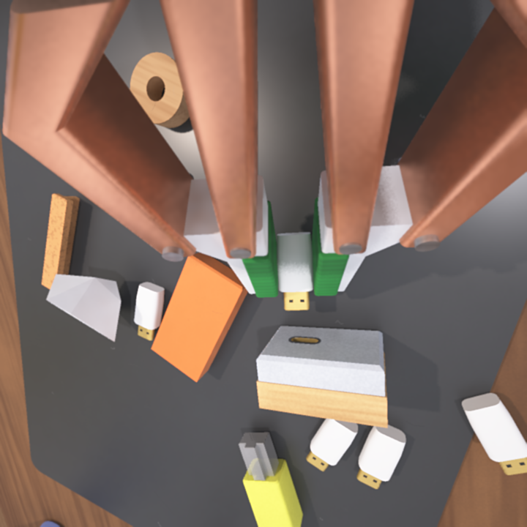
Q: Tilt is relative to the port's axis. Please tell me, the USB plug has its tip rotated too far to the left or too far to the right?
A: Too far to the left.

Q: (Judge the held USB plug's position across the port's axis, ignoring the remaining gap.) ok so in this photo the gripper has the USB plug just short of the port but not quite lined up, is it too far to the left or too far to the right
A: too far to the left

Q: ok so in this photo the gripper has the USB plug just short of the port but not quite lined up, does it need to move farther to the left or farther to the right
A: farther to the right

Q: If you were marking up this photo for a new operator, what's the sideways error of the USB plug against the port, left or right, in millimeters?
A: Left, 1.7 mm

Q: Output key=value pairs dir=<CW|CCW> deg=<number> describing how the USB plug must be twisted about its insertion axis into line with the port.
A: dir=CW deg=15

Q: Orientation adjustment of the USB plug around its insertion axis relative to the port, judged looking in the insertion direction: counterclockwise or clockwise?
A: clockwise
